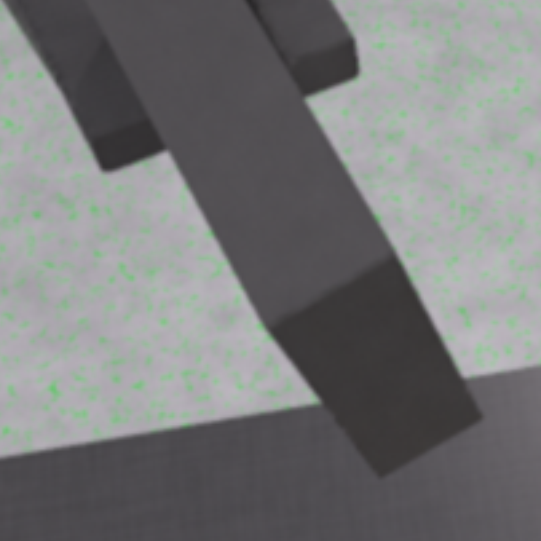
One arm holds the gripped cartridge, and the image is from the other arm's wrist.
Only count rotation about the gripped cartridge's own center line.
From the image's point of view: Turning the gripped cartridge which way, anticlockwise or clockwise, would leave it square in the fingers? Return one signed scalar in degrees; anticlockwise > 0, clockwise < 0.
-12
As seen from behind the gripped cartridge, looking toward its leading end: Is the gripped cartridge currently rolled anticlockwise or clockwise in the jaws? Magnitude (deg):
Clockwise, 12 deg
